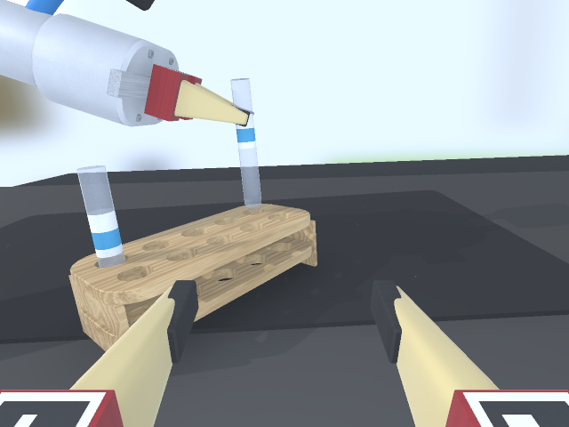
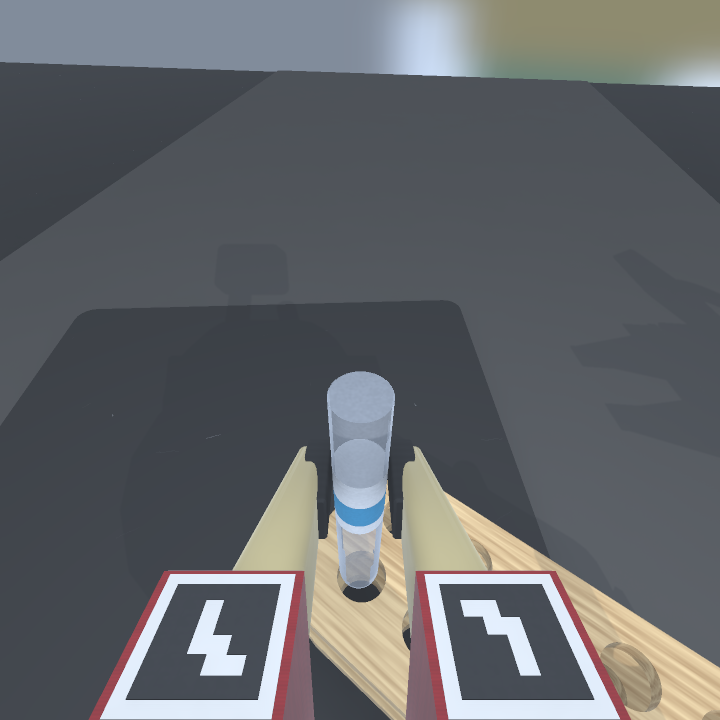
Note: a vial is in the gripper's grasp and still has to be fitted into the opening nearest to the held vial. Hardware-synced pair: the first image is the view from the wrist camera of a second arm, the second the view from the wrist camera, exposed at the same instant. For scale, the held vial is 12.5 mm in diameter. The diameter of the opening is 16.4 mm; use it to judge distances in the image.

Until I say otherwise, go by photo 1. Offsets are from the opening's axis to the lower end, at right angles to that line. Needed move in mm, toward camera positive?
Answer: 0.9 mm
